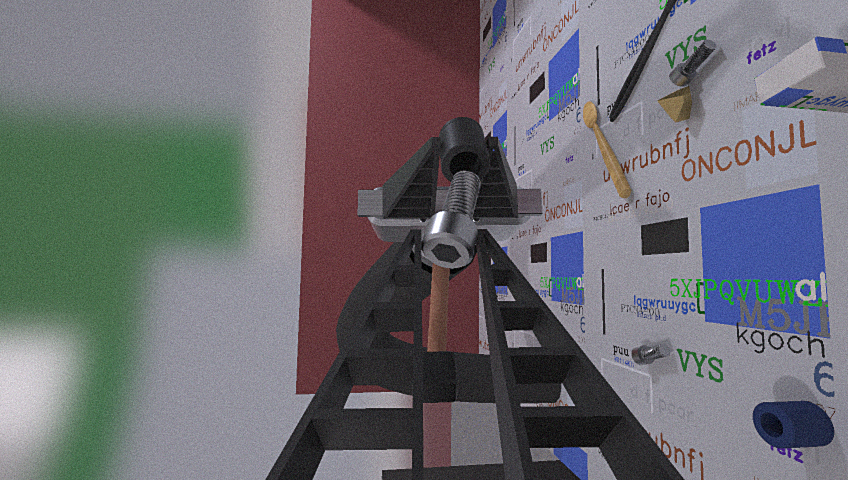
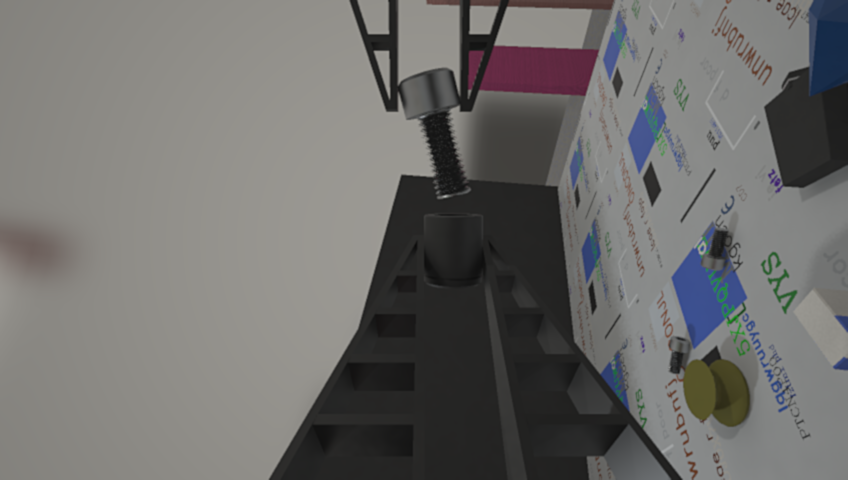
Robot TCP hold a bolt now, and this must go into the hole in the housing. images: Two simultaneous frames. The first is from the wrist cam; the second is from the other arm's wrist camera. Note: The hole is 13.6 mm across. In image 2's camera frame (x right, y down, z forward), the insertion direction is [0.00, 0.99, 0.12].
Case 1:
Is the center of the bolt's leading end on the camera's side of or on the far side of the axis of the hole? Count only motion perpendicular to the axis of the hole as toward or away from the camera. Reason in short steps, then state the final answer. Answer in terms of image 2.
Image 2: leading end at [454, 194], hole at [453, 214]
Image 1: leading end at [466, 181], hole at [465, 165]
Let g be the gap along the axis, d the offset away from image 2's camera, and s the offset to the right in image 2
s ≈ 0.2 mm
In image 2 it looks 6.9 mm out along the axis: 1.0 g + 0.06 d = 6.9
In image 1 it looks 6.3 mm out along the axis: 0.55 g - 0.8 d + 0.23 s = 6.3
Solving: g = 7.1 mm, d = -3.0 mm
So: camera's side
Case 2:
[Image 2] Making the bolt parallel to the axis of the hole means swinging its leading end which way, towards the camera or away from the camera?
towards
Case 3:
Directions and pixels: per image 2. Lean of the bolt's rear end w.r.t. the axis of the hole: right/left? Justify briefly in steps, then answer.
Leading end at [454, 194]
30 mm back along its center line: [431, 105]
If it were straight, that would be at [455, 103]
The difference has a component of 23.0 px left
At about 3.05 px/mm, that's 23.0 / 3.05 = 7.5 mm
Its rear end leans asin(7.5 / 30) = 14° that way, so its leading end points right
So: left
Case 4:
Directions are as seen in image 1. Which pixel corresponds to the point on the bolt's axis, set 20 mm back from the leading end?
[456, 215]
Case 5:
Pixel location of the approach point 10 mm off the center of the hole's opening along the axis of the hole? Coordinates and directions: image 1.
[467, 179]
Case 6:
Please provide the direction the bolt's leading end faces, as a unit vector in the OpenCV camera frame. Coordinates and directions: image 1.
[0.25, -0.73, 0.64]
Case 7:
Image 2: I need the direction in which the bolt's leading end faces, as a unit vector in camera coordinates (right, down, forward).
[0.26, 0.94, 0.21]
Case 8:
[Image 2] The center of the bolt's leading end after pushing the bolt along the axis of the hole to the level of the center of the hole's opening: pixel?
[454, 215]
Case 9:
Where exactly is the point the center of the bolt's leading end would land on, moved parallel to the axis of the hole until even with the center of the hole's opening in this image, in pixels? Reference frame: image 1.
[465, 171]
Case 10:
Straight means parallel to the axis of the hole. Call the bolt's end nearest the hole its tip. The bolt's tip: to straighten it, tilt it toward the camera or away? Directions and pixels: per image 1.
Away, by 2°.
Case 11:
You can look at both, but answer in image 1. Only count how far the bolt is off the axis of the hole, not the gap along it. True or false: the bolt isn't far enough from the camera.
False
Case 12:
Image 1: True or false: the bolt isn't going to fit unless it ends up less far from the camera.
True
